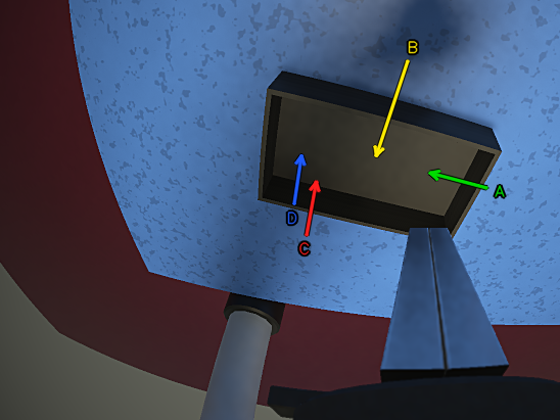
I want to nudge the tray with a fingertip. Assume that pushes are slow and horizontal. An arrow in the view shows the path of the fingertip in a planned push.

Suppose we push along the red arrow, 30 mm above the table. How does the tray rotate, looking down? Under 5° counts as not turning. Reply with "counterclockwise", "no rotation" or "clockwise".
clockwise
